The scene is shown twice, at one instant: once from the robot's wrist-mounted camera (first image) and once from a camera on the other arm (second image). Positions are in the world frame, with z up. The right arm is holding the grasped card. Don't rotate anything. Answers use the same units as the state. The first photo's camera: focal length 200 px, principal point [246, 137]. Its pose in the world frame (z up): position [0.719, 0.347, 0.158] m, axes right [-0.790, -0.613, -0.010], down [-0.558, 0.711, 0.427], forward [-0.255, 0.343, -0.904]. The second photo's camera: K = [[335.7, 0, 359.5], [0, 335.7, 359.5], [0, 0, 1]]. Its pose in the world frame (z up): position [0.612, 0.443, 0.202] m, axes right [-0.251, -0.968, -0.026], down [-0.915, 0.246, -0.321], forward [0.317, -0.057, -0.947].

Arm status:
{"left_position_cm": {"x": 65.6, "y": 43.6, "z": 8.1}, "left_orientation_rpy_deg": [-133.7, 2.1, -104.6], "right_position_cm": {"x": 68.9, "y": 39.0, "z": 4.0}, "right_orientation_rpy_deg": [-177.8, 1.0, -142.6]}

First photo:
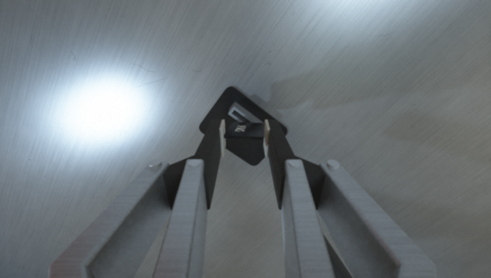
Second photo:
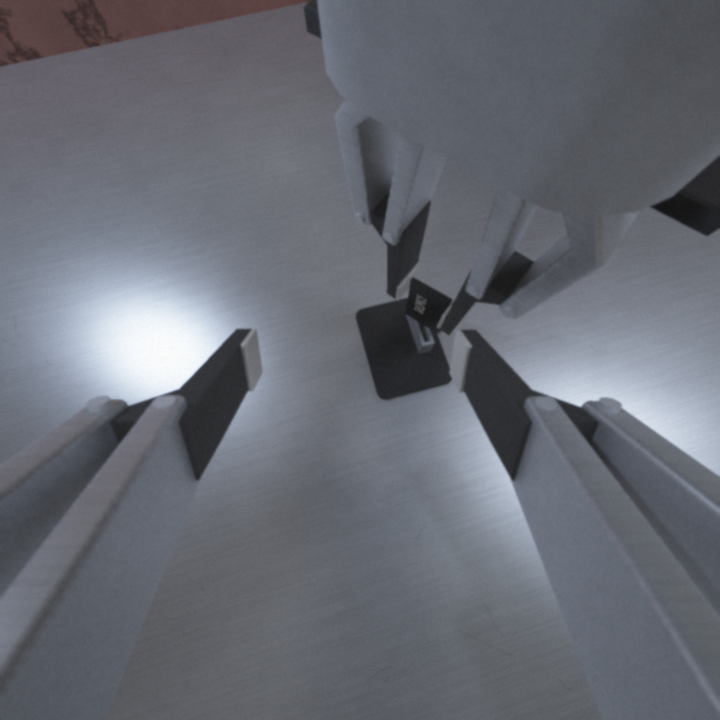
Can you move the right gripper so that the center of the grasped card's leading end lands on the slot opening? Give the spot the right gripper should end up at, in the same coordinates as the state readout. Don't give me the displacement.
{"x": 69.1, "y": 39.0, "z": 3.7}
